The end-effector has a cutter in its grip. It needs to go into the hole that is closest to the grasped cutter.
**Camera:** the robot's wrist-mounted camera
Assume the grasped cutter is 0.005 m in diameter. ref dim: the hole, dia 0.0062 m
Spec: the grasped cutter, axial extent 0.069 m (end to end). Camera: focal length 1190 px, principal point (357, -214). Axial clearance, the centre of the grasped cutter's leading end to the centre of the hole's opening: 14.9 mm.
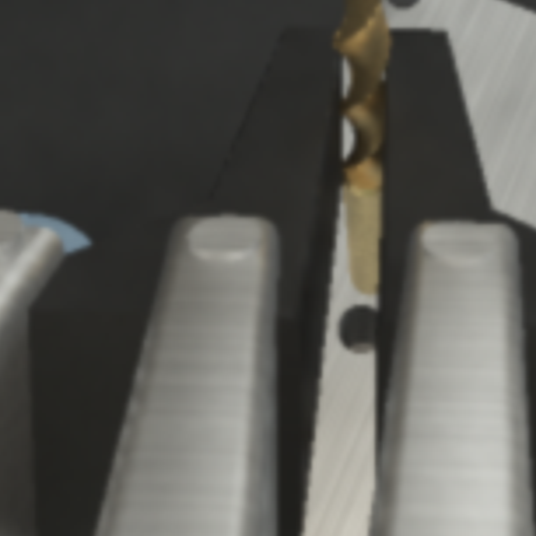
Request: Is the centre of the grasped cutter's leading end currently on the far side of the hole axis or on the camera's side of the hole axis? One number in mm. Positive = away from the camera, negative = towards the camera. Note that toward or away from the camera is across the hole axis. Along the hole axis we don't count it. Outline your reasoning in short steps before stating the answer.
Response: Leading end at (370, 275), hole at (361, 328)
Gap along the axis ≈ 14.9 mm
Pushed straight in, it lands at (371, 314)
Its miss has a component of 13.8 px away from the camera
Scale that way ≈ 8.01 px/mm
Offset = 13.8 / 8.01 = 1.7 mm
=> +1.7

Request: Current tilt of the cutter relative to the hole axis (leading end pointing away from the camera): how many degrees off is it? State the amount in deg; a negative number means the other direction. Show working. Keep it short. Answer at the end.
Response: If it were straight, the cutter would be seen about 19° from end-on
It's seen about 19° from end-on
Its tail end leans 19 - 19 = 0°
=> 0
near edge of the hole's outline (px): (362, 354)
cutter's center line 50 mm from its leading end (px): (362, 85)
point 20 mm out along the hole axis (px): (357, 276)
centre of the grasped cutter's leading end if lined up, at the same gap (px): (358, 290)
